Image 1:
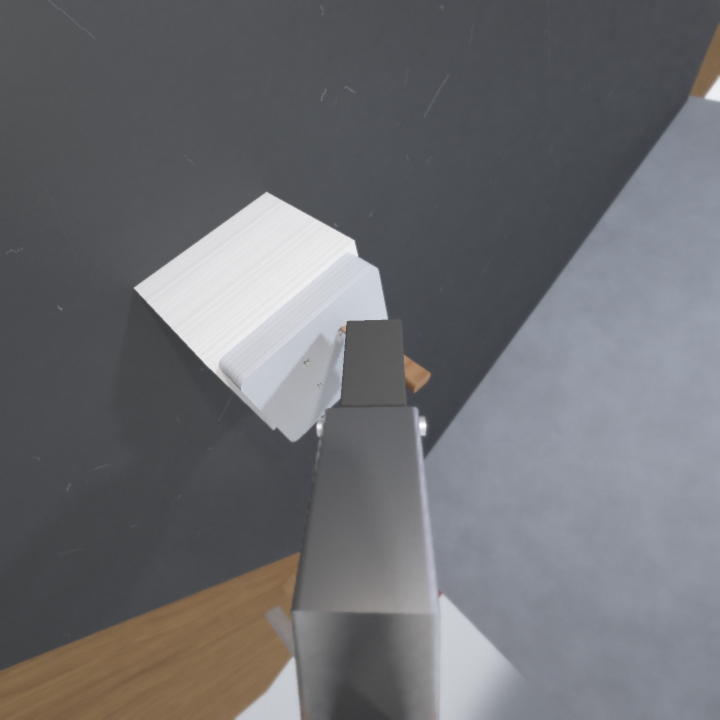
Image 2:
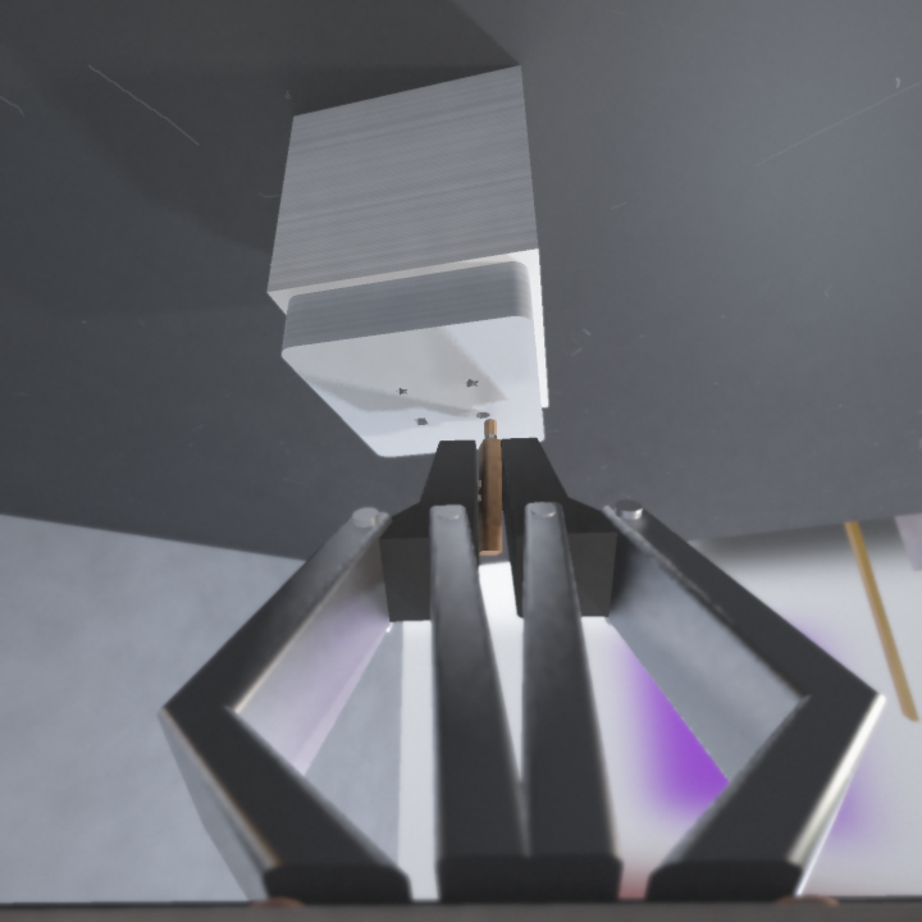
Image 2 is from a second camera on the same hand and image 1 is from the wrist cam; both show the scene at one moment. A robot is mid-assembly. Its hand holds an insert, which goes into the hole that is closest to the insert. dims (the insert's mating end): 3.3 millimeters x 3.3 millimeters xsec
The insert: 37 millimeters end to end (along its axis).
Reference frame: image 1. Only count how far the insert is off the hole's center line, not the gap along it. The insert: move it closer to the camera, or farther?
Farther
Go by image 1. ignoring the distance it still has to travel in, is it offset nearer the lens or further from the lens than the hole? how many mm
nearer the lens, 1.4 mm
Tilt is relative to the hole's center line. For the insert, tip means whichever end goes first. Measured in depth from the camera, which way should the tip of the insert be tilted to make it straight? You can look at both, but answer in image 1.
Away from the camera
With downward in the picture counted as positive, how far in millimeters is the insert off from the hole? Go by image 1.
-2.0 mm
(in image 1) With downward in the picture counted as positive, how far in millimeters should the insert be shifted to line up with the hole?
+2.0 mm
